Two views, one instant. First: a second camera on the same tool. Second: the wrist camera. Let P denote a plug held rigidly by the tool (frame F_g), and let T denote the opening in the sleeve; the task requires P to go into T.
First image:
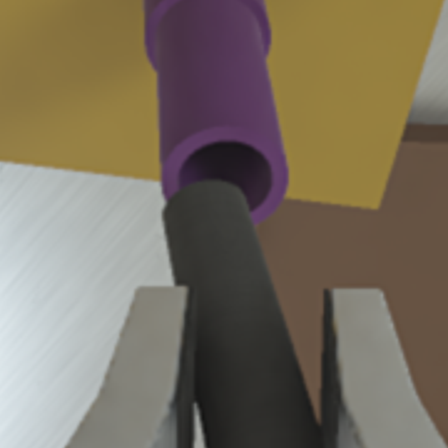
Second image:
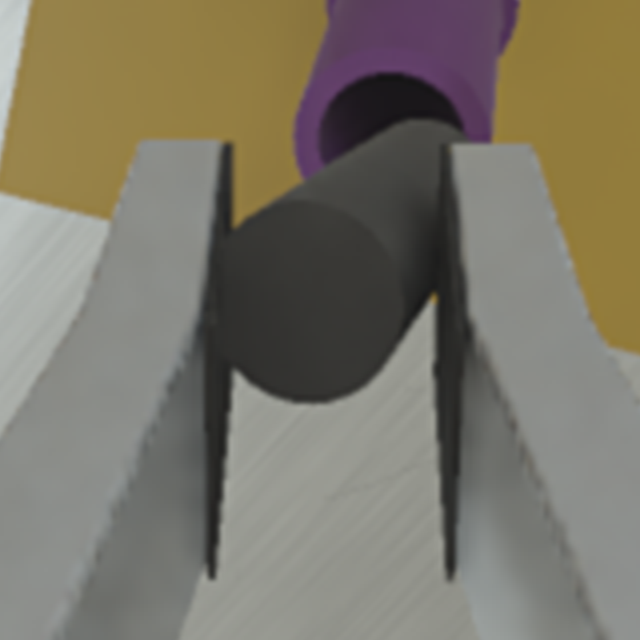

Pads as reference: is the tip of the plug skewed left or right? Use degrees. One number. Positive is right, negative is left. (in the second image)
13
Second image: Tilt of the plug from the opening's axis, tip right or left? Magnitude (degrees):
right, 9°
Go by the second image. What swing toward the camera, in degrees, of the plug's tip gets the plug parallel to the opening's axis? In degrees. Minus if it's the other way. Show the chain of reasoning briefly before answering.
Tip at (423, 185)
30 mm back along its center line: (352, 255)
If it were straight, that would be at (400, 334)
The difference has a component of 63.2 px toward the camera
At about 11.54 px/mm, that's 63.2 / 11.54 = 5.5 mm
Its back end leans asin(5.5 / 30) = 11° that way, so its tip points away from the camera
Final answer: 11
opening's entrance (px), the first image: (225, 180)
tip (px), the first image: (204, 210)
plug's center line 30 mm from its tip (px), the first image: (247, 379)
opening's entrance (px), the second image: (391, 142)
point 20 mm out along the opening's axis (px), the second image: (374, 226)
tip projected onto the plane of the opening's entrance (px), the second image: (429, 151)
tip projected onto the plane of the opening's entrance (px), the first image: (201, 177)
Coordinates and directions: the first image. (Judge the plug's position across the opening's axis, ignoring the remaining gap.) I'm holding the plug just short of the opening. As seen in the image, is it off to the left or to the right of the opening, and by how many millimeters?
To the left, 3.7 mm
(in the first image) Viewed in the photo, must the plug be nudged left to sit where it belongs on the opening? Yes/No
No
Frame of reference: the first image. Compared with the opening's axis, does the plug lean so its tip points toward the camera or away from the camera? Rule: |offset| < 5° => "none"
toward
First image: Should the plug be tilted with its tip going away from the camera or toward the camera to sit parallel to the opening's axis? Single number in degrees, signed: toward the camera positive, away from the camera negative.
-12
